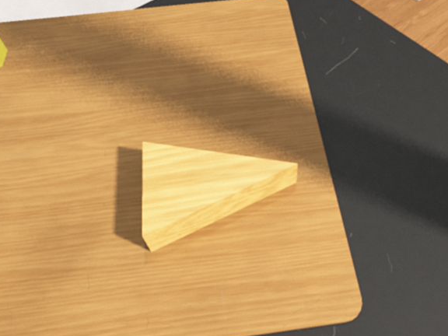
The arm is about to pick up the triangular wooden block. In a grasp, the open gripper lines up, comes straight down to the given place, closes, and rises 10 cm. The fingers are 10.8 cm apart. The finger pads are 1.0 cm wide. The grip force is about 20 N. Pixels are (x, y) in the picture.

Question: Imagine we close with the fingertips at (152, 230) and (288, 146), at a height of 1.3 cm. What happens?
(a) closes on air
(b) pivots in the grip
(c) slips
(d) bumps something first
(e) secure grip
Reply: d
